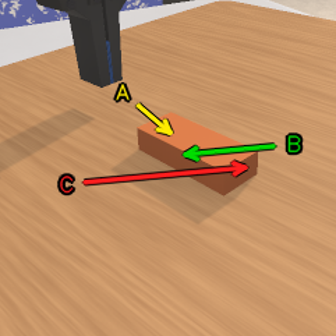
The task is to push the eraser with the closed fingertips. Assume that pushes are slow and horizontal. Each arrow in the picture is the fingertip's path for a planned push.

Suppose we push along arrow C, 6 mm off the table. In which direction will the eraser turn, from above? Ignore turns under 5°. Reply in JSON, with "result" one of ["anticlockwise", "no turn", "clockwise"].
{"result": "anticlockwise"}

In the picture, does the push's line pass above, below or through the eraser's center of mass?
Below it

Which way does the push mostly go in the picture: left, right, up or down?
right

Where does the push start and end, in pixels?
From (85, 182) to (245, 167)
